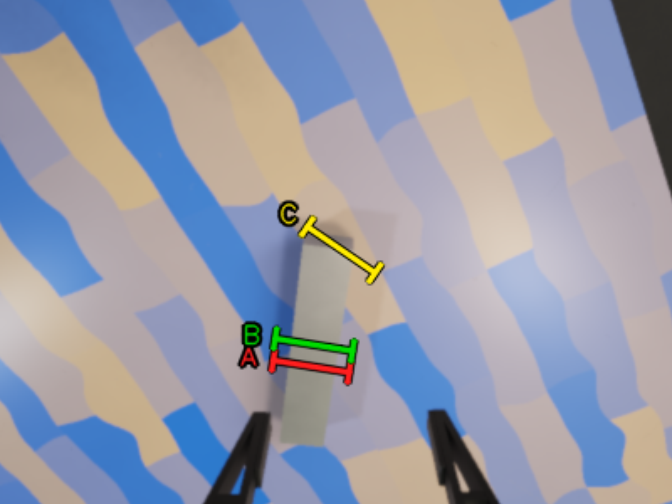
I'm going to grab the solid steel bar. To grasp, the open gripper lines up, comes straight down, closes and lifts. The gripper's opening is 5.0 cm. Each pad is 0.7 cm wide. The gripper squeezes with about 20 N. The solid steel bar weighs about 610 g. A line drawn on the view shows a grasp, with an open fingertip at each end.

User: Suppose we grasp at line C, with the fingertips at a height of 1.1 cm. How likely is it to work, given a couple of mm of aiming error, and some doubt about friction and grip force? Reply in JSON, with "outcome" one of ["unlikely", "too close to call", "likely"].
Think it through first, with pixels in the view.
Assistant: Open fingertips: (307, 226) and (375, 272)
Way in: clear.
The fingers overlap it by 0.7 cm from their tips.
They meet a corner or a slope.
That's too steep for friction to hold.
Answer: {"outcome": "unlikely"}
